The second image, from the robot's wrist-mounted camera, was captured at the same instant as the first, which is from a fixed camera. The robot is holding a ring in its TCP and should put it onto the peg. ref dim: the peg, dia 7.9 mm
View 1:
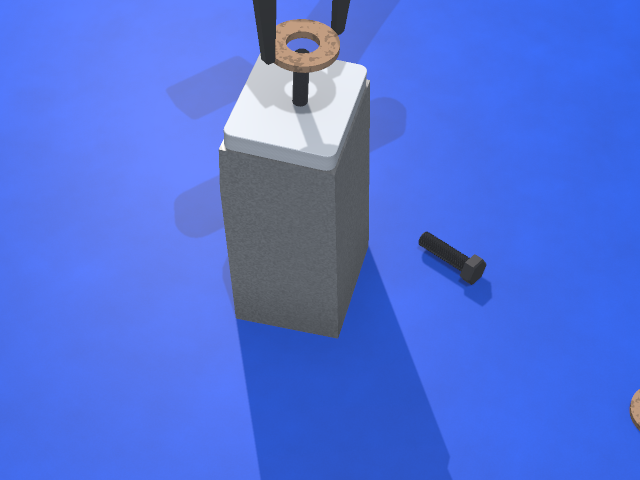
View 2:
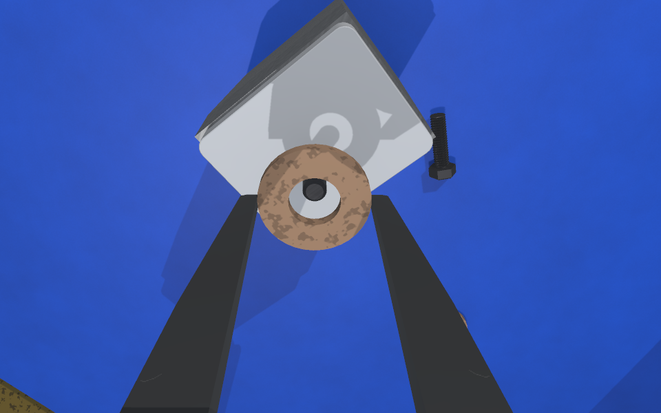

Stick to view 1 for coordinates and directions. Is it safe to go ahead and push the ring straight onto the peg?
Yes. It's lined up and straight, so push it straight on.
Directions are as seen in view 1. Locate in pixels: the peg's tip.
(302, 52)
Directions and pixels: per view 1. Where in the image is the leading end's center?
(302, 49)
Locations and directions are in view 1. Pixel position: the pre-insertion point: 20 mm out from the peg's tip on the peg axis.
(303, 18)
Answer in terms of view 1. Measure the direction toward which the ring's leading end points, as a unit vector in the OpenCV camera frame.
[-0.04, 0.66, 0.75]
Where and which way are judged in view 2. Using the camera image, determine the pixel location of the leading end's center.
(314, 196)
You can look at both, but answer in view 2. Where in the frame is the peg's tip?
(314, 191)
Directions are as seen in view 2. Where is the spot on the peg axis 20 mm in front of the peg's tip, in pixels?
(315, 222)
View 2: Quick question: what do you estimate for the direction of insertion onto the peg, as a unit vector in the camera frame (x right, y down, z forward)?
[-0.03, -0.46, 0.89]
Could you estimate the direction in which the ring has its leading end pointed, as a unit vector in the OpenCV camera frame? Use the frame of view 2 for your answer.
[-0.03, -0.47, 0.88]
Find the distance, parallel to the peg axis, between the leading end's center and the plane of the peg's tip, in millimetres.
2.2 mm
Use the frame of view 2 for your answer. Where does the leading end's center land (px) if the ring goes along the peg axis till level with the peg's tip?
(314, 193)
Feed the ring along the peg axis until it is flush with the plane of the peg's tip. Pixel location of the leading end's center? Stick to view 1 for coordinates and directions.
(302, 52)
